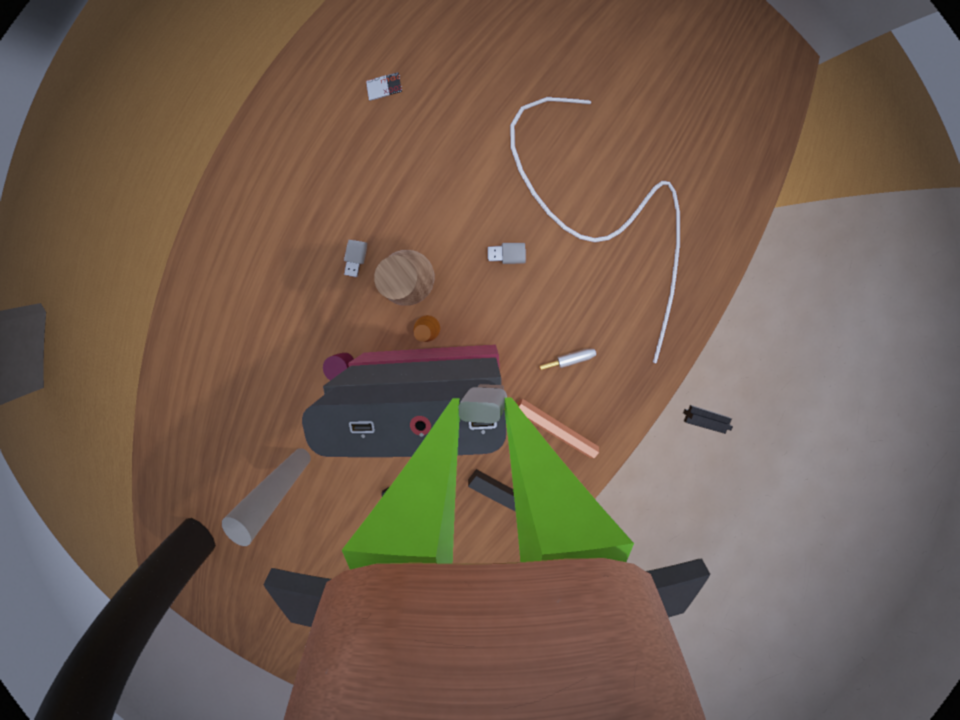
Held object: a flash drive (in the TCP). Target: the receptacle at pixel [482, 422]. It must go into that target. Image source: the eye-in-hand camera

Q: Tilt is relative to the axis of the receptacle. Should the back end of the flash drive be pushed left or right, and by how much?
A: Right, 12°
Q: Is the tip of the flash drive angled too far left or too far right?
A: Too far right
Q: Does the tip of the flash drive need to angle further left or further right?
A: Further left
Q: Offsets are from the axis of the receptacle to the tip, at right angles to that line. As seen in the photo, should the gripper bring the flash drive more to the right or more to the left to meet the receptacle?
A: It should bring it more to the left.
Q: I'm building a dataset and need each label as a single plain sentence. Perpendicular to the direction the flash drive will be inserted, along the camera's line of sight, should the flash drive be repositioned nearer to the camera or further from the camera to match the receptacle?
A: It should be repositioned further from the camera.
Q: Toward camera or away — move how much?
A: 20.6 mm away from the camera.
